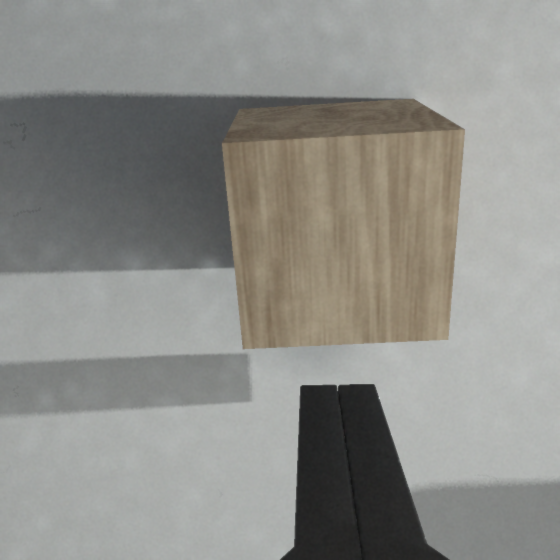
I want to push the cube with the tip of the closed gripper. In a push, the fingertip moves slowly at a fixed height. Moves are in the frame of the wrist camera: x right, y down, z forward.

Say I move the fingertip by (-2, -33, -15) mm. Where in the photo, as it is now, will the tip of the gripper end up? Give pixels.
(334, 261)

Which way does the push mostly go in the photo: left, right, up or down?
up

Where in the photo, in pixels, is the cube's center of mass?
(334, 214)

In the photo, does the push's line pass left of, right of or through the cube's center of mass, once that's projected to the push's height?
Through it

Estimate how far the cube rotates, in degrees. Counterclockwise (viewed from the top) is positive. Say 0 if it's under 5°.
0

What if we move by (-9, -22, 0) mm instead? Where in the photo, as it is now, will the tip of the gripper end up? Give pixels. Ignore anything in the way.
(296, 310)

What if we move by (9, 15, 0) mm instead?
(377, 476)
